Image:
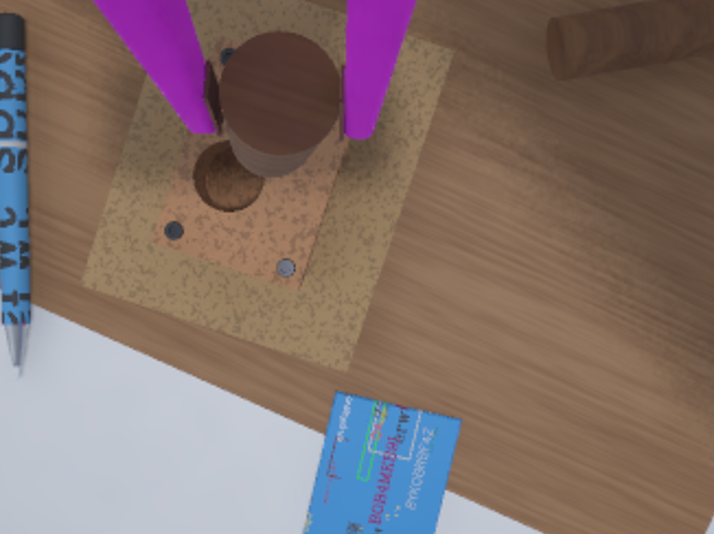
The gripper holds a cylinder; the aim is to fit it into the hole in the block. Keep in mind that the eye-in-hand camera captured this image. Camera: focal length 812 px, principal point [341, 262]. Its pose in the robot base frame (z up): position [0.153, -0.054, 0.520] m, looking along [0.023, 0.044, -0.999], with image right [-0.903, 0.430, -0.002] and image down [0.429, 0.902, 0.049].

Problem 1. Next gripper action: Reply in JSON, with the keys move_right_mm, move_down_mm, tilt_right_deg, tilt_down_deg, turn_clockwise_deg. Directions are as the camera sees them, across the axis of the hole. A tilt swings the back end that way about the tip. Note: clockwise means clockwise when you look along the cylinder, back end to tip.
{"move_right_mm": -16.6, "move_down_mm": 7.6, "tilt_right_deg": -6, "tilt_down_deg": 0, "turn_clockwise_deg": 0}
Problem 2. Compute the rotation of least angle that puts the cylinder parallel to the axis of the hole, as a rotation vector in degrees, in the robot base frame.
[3, 6, 0]
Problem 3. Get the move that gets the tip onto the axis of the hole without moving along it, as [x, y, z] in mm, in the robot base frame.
[18.2, -0.2, 0.0]
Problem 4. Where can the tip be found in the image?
[271, 136]
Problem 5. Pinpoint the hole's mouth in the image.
[228, 176]
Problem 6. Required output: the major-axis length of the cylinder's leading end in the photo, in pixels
84 px
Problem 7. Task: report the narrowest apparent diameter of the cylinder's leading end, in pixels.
82 px
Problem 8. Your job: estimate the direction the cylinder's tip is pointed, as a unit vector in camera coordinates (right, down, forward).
[-0.11, -0.05, 0.99]
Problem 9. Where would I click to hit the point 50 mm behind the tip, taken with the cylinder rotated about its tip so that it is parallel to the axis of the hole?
[248, 108]
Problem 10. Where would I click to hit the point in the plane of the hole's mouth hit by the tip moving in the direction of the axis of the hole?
[283, 150]
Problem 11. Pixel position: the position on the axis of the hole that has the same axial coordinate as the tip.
[205, 166]
